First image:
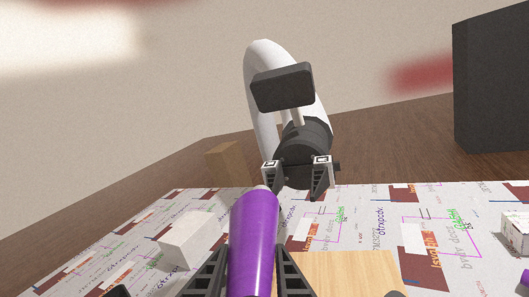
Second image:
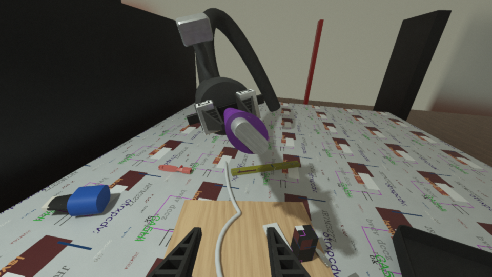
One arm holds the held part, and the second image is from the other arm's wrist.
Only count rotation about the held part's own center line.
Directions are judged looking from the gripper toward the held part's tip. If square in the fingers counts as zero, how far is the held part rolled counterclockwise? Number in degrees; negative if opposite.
-30
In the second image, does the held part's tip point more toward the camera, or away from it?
Toward
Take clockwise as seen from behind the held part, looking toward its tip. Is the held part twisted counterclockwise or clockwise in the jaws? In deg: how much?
Clockwise, 30 degrees
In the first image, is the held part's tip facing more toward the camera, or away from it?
Away
